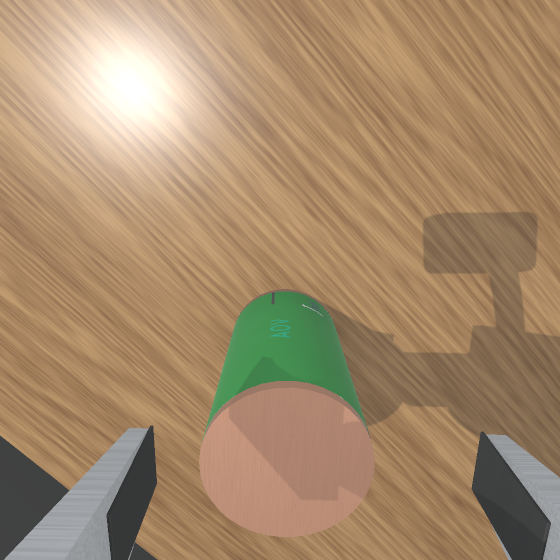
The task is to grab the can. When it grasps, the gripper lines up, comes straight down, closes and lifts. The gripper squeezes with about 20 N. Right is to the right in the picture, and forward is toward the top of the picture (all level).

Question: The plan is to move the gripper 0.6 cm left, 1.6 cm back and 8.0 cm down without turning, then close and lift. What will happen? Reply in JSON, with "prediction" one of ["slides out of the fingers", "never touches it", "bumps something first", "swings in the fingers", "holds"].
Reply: {"prediction": "holds"}

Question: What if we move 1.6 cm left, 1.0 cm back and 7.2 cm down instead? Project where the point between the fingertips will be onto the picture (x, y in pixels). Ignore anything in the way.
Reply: (262, 364)

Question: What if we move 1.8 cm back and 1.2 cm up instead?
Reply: (317, 557)

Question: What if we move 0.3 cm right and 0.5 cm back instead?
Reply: (327, 473)

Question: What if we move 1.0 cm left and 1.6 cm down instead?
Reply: (277, 420)
